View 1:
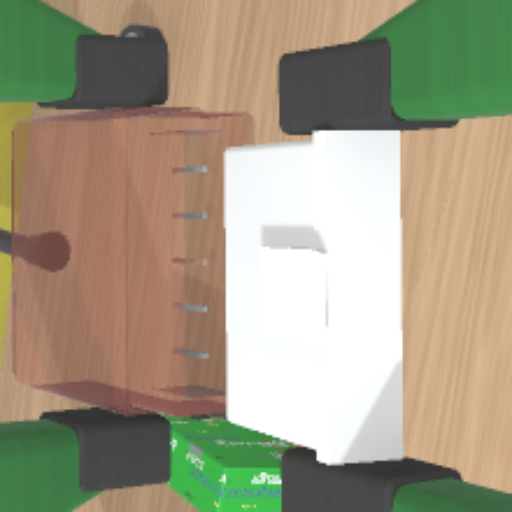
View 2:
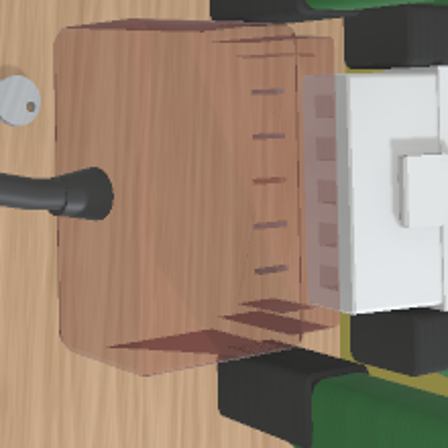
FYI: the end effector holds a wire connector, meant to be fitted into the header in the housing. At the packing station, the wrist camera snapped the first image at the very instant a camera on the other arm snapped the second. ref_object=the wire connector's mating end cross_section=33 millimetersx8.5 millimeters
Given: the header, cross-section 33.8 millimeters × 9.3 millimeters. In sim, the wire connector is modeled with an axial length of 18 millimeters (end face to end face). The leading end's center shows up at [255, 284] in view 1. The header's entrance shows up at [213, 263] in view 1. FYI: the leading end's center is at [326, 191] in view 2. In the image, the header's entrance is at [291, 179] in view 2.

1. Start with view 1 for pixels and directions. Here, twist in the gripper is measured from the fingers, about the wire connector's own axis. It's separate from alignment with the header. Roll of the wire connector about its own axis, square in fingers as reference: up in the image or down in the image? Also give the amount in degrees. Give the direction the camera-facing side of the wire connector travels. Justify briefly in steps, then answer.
Across its leading end, its midline runs from [253, 147] to [256, 420]
Square in the fingers, that would run from [253, 147] to [256, 420]
So it's rolled about 0°
Answer: 0 degrees
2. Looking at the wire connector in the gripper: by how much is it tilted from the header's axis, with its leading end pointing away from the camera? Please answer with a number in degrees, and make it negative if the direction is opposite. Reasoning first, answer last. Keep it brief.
Leading end at [255, 284]
10 mm back along its center line: [312, 290]
If it were straight, that would be at [324, 290]
The difference has a component of 10.2 px towards the camera
At about 6.68 px/mm, that's 10.2 / 6.68 = 1.5 mm
Its back end leans asin(1.5 / 10) = 9° that way, so its leading end points away from the camera
Answer: 9
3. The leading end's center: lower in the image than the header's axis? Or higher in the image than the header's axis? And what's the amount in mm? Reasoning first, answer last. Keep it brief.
Leading end at [255, 284], header at [213, 263]
Gap along the axis ≈ 7.0 mm
Pushed straight in, it lands at [213, 280]
Its miss has a component of 16.9 px down in the image
Scale that way ≈ 7.89 px/mm
Offset = 16.9 / 7.89 = 2.1 mm
Answer: lower, 2.1 mm
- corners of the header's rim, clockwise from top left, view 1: [183, 129], [241, 130], [242, 393], [185, 399]
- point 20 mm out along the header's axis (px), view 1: [347, 273]
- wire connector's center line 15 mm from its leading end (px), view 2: [409, 186]
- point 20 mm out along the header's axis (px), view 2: [385, 172]
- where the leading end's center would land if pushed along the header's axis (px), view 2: [292, 194]
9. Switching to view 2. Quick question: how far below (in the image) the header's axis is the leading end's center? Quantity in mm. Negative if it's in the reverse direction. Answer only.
2.1
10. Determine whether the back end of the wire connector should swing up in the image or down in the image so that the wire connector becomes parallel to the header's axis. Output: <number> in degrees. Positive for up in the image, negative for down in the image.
1
